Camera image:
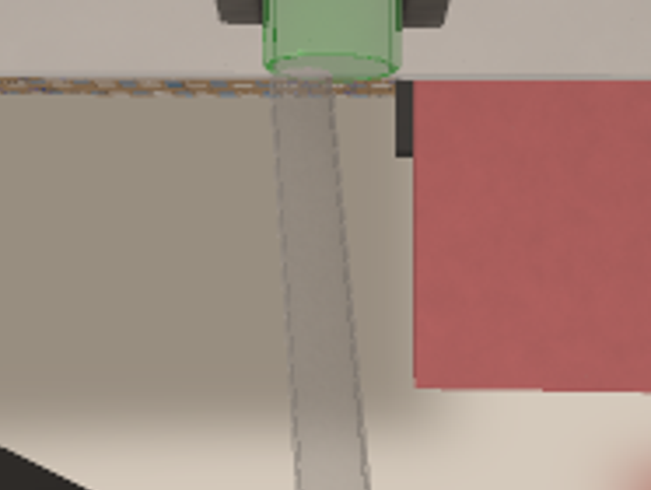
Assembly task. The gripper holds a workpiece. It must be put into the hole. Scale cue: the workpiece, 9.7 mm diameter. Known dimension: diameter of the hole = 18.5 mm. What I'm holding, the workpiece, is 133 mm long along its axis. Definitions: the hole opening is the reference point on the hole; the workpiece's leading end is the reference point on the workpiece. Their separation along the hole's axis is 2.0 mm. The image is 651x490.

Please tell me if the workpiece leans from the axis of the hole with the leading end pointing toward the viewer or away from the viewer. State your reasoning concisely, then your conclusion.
If it were straight, the workpiece would be seen about 79° from end-on
It's seen about 72° from end-on
Its tail end leans 79 - 72 = 7° toward the viewer, so its leading end points away from the viewer
=> Away

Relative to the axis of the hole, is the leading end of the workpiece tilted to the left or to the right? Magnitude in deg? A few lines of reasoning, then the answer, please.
Leading end at (300, 77)
50 mm back along its center line: (328, 433)
If it were straight, that would be at (290, 429)
The difference has a component of 38.8 px to the right
At about 7.35 px/mm, that's 38.8 / 7.35 = 5.3 mm
Its tail end leans asin(5.3 / 50) = 6° that way, so its leading end points to the left
=> Left, 6 degrees
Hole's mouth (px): (331, 68)
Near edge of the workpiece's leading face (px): (299, 67)
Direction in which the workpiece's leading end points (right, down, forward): [-0.11, -0.93, 0.36]
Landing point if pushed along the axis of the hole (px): (300, 65)
